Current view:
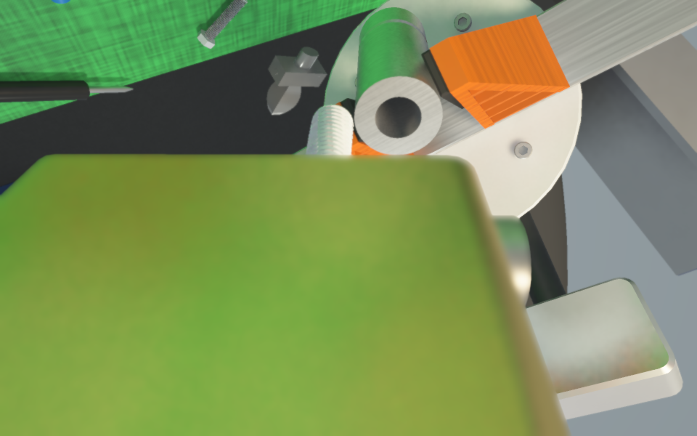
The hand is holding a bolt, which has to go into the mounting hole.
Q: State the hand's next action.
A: Shift the bolt 13 mm right and 1 mm farther from the camera. Then push it straight in.
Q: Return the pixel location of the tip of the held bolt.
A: (332, 122)
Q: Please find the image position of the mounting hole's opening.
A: (398, 118)
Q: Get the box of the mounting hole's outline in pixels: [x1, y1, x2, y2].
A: [375, 96, 421, 138]
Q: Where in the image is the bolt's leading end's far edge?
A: (333, 139)
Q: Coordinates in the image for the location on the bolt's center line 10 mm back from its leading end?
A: (329, 150)
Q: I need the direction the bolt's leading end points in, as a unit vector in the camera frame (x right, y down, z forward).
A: [0.04, -0.65, 0.76]
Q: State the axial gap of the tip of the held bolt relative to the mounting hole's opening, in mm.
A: 3
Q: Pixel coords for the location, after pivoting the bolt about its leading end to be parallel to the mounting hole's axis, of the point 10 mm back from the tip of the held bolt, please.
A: (329, 151)
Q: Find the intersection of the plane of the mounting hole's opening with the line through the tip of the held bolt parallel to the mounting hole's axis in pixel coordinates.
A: (333, 114)
